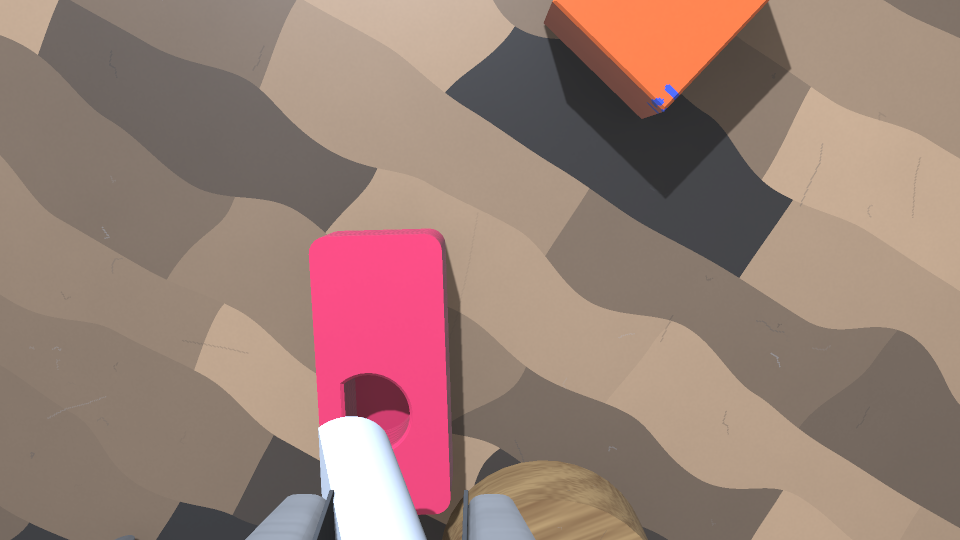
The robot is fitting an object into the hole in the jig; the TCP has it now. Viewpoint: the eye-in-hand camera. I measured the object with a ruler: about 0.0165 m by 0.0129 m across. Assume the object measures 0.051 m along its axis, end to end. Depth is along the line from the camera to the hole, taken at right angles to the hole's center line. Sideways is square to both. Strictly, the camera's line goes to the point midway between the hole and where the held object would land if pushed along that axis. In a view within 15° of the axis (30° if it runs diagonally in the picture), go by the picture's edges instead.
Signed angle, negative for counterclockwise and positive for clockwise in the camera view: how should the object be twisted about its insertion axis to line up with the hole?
-1.5°

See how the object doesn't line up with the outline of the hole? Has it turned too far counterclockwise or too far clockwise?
clockwise

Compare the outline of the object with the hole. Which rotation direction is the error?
Clockwise

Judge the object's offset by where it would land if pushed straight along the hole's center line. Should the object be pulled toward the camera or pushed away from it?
pushed

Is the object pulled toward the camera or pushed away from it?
pulled

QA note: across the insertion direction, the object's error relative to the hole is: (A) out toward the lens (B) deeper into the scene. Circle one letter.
A

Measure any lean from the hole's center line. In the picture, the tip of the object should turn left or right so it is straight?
right

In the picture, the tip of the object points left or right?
left
